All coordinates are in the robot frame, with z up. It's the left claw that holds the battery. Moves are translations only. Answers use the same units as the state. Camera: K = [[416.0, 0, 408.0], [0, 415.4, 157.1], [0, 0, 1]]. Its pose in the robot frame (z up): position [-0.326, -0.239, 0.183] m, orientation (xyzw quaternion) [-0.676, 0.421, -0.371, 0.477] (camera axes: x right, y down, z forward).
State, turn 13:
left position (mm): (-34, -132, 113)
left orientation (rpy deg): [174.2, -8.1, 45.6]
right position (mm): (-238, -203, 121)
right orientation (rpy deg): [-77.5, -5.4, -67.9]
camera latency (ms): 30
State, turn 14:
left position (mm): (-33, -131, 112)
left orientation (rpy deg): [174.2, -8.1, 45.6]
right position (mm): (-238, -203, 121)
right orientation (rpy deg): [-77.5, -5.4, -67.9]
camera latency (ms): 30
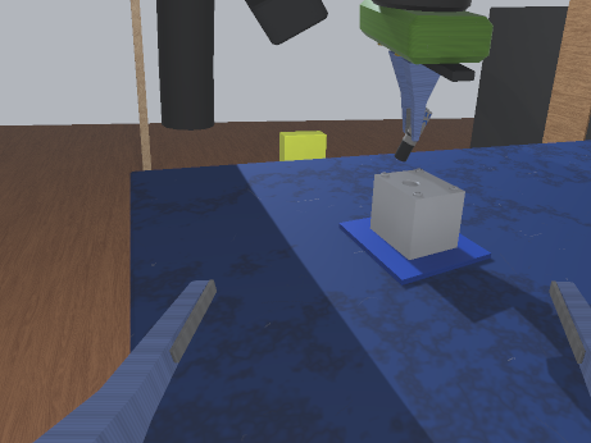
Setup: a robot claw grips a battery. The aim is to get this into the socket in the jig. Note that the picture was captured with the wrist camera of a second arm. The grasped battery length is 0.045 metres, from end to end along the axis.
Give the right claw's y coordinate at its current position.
-203 mm

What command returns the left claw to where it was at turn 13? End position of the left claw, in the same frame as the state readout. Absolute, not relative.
(-34, -132, 113)
